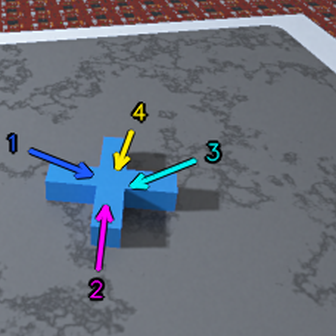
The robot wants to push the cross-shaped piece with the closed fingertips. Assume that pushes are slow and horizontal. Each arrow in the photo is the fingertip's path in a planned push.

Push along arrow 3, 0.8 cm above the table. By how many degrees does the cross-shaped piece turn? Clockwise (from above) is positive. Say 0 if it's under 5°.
15
